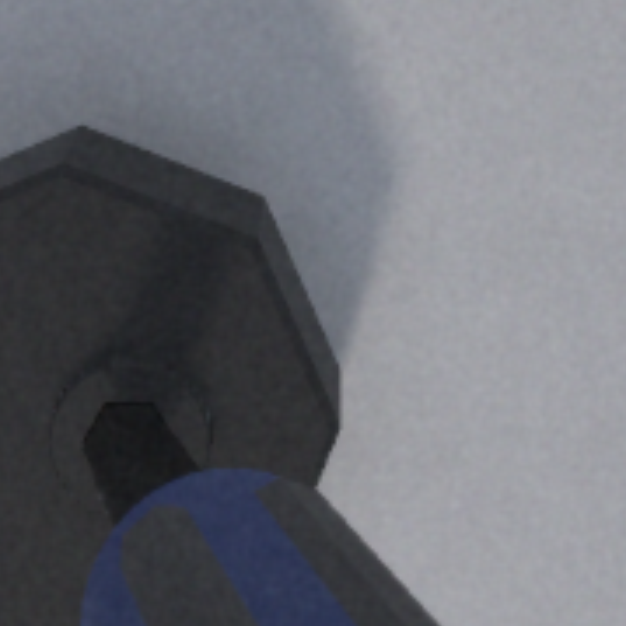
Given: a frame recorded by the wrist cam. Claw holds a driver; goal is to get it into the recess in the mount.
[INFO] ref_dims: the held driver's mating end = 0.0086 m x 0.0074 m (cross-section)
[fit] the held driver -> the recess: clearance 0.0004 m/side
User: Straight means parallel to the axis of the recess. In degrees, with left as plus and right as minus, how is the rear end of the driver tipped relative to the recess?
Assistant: -10°
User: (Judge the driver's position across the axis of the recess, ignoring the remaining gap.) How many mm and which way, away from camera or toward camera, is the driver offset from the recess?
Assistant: 0.8 mm toward the camera.
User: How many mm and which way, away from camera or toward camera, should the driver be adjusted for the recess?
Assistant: 0.8 mm away from the camera.
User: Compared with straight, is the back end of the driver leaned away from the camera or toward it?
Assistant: Toward the camera
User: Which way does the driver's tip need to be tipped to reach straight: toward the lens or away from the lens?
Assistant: Toward the lens, by 13°.
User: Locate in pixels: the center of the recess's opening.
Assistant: (129, 442)
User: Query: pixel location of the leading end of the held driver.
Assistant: (126, 444)
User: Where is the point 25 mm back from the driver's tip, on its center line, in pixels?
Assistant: (163, 508)
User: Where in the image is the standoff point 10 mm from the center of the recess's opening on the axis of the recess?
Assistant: (118, 486)
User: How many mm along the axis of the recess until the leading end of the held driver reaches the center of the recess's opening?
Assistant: 2.5 mm
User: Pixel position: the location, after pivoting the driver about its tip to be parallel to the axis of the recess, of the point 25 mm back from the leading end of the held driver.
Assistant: (95, 565)
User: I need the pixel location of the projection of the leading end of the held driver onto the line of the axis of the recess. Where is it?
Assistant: (126, 453)
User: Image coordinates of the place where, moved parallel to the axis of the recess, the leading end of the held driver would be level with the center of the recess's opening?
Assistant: (129, 434)
